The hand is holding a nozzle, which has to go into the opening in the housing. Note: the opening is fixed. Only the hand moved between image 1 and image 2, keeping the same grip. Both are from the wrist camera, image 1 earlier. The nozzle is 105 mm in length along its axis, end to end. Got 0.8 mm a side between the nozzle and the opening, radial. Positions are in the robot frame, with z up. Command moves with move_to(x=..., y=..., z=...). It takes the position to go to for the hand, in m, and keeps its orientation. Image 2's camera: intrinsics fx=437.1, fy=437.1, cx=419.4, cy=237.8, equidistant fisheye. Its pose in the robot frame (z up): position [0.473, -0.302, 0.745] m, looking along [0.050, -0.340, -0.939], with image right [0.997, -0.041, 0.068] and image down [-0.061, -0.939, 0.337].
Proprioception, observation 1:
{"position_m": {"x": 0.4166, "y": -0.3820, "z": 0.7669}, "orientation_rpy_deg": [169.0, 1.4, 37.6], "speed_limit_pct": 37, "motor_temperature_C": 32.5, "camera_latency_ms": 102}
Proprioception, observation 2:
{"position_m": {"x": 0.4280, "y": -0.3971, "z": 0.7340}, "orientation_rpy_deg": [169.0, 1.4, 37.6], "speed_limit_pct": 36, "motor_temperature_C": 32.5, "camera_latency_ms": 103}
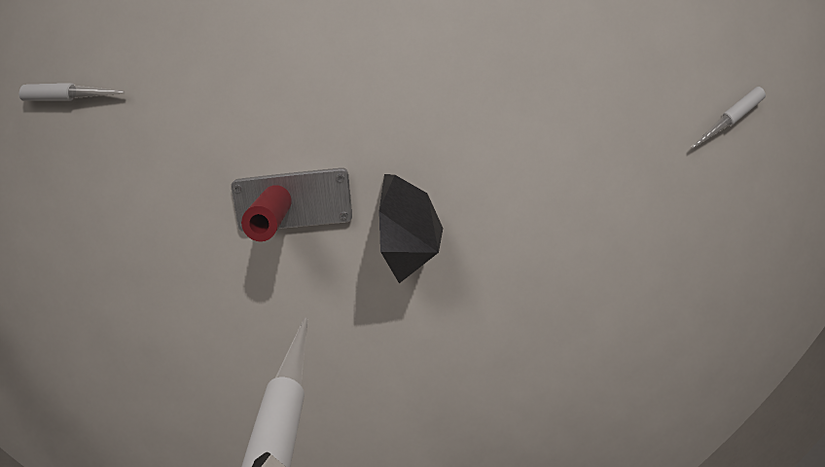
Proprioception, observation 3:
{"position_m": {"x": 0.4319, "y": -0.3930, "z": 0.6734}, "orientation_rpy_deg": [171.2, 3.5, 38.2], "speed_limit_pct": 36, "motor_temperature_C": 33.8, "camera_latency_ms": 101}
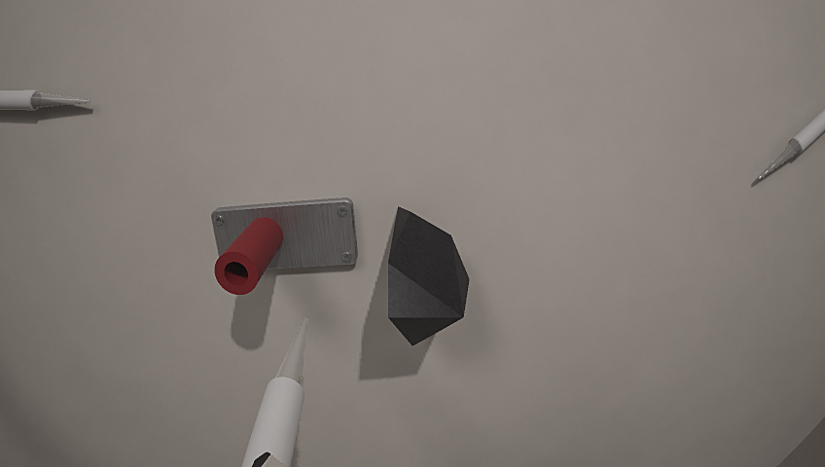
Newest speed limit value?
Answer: 36%

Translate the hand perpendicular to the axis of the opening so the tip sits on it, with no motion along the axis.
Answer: move_to(x=0.3996, y=-0.3742, z=0.6734)
